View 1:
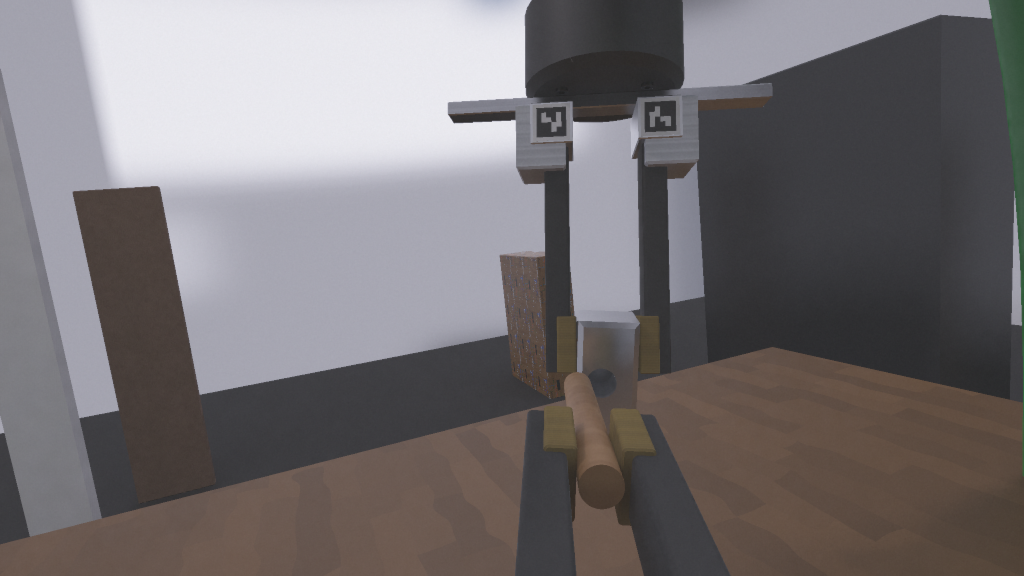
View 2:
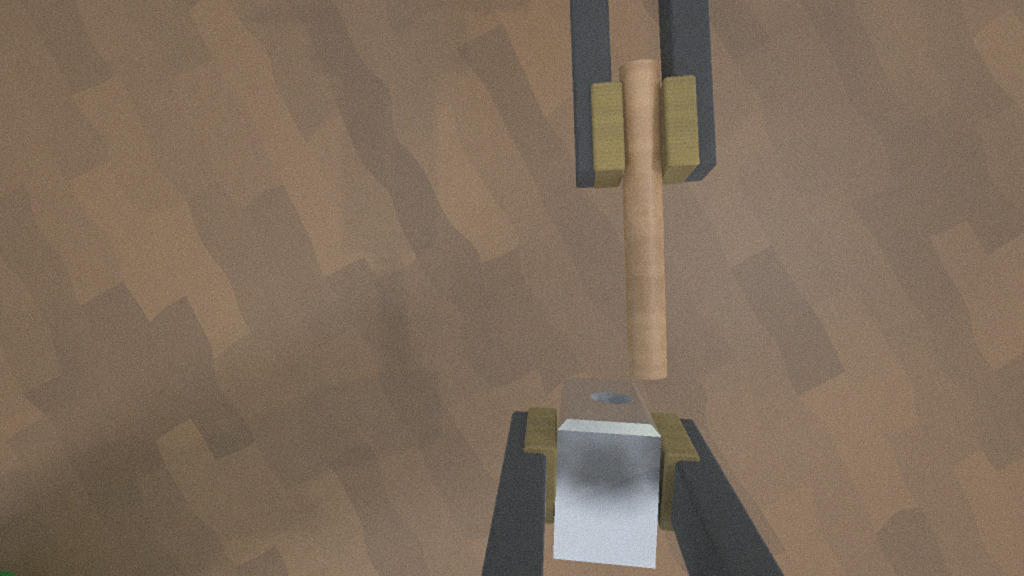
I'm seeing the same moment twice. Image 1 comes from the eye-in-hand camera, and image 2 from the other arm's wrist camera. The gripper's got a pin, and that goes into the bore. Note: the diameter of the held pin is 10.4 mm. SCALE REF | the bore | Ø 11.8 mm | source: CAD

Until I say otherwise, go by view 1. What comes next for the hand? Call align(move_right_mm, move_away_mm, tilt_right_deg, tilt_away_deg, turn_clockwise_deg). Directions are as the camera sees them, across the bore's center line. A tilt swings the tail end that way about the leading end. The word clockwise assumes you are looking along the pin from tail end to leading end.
align(9.3, 1.5, -4, 0, 0)

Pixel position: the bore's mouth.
(601, 383)

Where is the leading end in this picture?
(577, 385)

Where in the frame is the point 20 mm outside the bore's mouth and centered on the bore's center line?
(603, 398)

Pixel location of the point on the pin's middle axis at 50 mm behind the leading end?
(588, 433)

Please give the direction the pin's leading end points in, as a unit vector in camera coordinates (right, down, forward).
[0.06, -0.09, 0.99]

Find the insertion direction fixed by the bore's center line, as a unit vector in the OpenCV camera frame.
[0.13, -0.10, 0.99]

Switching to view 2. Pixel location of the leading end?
(647, 375)

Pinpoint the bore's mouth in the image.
(611, 397)

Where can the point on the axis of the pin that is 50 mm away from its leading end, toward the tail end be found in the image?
(642, 191)

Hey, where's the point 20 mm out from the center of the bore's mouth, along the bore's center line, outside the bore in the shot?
(614, 326)

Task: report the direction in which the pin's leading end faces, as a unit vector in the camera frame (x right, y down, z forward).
[0.04, 1.00, 0.06]

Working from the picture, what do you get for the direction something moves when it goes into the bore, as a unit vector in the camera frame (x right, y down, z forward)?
[-0.03, 1.00, 0.06]

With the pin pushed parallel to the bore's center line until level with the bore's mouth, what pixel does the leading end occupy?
(646, 400)

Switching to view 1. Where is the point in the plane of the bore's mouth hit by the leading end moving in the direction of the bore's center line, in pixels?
(577, 380)

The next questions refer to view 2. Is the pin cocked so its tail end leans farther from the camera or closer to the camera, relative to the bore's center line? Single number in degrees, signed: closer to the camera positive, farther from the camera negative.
+1

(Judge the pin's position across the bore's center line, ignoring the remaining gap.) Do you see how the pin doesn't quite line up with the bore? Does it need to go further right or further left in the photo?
It needs to go further left.

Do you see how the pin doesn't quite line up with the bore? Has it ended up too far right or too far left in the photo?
It's ended up too far right.
